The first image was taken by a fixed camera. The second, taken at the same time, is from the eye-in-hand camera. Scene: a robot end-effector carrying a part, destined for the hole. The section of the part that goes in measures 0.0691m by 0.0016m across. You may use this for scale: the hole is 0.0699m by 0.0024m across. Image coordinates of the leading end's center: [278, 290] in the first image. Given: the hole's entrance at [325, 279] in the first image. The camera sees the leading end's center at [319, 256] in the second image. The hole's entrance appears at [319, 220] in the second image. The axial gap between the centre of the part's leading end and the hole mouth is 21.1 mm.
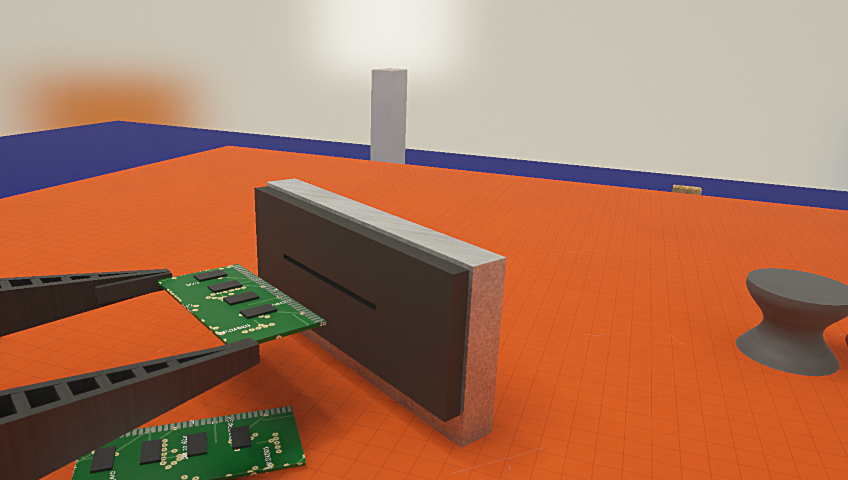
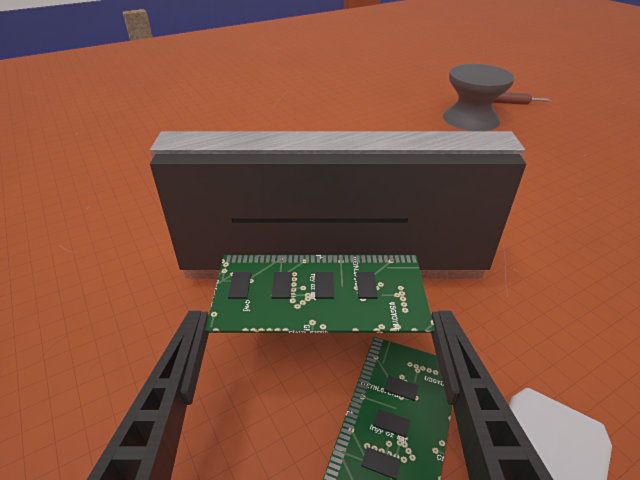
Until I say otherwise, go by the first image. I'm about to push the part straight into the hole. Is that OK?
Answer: Yes. It's lined up and straight, so slide it straight in.
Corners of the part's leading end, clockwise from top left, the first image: [240, 264], [323, 318], [324, 323], [240, 268]
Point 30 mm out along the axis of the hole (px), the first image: [256, 296]
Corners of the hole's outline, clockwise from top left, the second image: [232, 218], [406, 218], [405, 223], [233, 223]
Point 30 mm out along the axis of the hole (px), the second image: [319, 273]
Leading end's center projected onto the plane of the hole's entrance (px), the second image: [319, 220]
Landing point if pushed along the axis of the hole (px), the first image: [325, 279]
